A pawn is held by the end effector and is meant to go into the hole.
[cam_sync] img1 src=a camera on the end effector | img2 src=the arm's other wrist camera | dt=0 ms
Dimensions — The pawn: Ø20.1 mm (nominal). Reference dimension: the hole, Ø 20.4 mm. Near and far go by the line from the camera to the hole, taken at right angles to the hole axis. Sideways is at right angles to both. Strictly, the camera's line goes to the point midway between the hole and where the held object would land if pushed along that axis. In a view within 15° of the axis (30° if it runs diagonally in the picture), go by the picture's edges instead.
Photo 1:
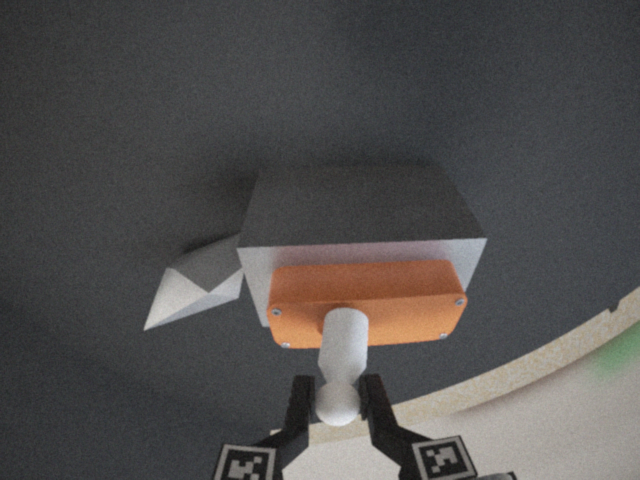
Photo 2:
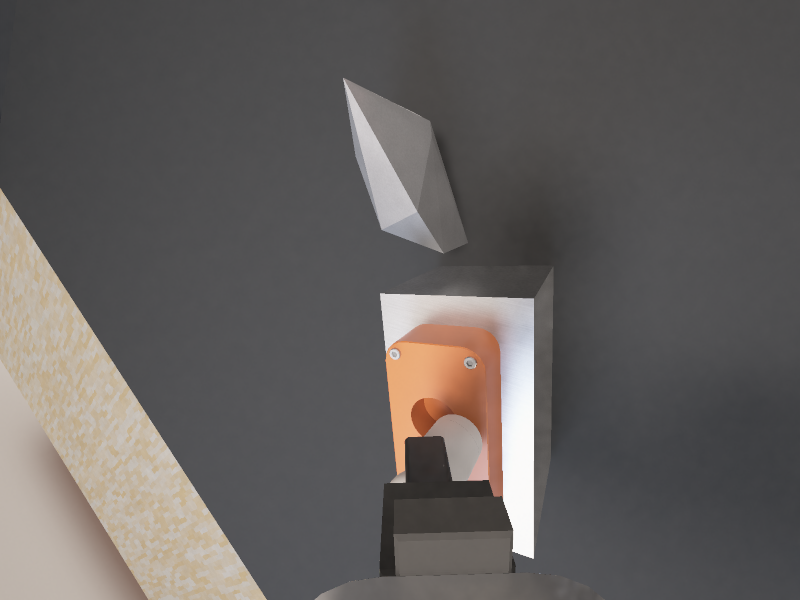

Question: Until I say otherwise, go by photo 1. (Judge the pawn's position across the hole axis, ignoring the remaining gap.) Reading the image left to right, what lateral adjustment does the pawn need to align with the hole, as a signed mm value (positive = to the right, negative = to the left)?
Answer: -4.7 mm
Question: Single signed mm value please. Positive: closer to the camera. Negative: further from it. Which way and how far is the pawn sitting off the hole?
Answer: 10.2
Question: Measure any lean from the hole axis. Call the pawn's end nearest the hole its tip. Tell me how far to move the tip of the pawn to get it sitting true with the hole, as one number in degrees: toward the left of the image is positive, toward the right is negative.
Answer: 8°
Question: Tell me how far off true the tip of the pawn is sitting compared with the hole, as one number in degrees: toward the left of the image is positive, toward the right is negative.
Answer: -8°
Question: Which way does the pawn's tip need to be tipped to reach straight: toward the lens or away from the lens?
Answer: Toward the lens, by 2°.
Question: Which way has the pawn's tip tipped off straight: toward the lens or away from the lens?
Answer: Away from the lens, by 2°.
